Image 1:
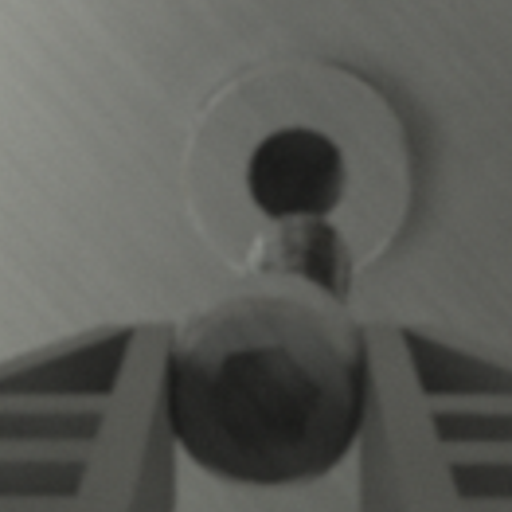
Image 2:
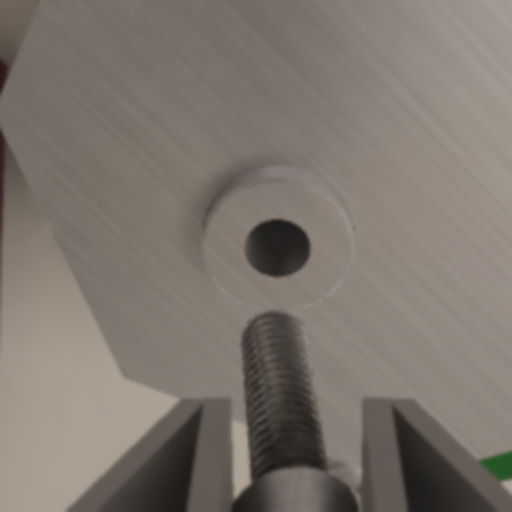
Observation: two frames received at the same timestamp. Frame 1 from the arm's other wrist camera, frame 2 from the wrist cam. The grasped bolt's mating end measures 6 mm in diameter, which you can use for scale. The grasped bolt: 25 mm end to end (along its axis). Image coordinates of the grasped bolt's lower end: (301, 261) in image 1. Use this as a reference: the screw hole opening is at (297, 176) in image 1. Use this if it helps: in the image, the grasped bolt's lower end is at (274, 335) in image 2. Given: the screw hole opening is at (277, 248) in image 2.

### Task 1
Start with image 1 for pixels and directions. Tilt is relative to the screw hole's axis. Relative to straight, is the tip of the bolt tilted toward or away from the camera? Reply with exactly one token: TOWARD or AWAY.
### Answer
AWAY
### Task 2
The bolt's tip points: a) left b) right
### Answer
b
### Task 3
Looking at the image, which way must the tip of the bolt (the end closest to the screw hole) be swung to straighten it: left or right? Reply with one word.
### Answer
left
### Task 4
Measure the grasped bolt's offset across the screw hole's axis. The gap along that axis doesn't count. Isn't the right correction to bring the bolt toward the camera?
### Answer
Yes
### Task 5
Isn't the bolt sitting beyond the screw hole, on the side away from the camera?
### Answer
Yes
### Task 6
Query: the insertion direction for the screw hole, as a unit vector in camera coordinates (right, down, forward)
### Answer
[0.01, -0.14, 0.99]
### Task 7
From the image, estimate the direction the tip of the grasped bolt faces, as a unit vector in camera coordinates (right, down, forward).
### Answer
[0.10, -0.08, 0.99]
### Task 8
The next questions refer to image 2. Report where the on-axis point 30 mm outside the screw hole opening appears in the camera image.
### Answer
(270, 460)
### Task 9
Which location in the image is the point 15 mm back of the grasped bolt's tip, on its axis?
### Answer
(288, 466)
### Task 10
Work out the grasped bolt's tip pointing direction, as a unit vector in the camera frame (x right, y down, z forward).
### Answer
[-0.09, -0.39, 0.92]
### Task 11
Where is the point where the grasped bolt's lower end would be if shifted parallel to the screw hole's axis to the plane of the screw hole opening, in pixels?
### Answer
(277, 241)
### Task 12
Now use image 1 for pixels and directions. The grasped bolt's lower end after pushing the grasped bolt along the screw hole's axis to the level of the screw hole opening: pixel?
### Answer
(297, 187)
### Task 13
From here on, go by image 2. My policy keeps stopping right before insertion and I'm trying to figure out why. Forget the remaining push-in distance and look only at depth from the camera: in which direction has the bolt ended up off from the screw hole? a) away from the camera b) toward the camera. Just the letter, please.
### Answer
b
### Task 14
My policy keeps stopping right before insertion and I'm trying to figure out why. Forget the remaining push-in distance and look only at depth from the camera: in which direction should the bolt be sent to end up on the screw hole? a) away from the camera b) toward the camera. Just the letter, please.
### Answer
a
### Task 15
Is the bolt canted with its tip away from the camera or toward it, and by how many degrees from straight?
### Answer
Tip toward the camera, 3°
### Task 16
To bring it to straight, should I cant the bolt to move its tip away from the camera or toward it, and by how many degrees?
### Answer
Tip away from the camera, 3°
